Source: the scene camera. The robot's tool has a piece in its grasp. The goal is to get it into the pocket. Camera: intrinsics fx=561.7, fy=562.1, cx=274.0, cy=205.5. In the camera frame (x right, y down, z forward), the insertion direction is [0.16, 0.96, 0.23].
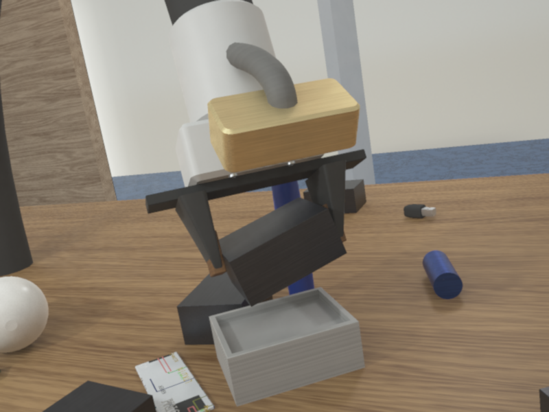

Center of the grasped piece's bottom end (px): x=286, y=268
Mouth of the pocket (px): x=279, y=318
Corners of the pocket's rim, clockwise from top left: x=214, y=316, x=317, y=289, x=350, y=320, x=232, y=353
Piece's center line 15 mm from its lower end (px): x=276, y=246
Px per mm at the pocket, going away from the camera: 0.7
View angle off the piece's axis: 68 degrees
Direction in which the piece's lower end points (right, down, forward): [0.40, 0.88, 0.27]
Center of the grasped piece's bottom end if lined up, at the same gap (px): x=271, y=275
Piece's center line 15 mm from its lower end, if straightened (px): x=282, y=244
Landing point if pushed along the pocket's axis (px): x=293, y=311
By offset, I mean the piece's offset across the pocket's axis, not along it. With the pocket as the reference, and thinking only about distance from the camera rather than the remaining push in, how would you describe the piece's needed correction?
Closer to the camera
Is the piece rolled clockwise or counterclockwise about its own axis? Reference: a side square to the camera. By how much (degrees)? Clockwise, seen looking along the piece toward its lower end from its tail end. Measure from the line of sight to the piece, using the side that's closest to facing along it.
Counterclockwise, 10 degrees
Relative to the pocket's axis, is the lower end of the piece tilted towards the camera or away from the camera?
Away
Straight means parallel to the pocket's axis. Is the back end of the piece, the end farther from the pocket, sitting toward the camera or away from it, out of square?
Toward the camera
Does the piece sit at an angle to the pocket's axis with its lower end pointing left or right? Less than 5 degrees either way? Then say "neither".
Right
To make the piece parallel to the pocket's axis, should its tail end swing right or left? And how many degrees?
Right, 15 degrees
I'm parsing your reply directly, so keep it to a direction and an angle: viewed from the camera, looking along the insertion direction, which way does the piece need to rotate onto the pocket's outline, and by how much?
clockwise 2°
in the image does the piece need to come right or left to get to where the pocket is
left
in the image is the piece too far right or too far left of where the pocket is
too far right
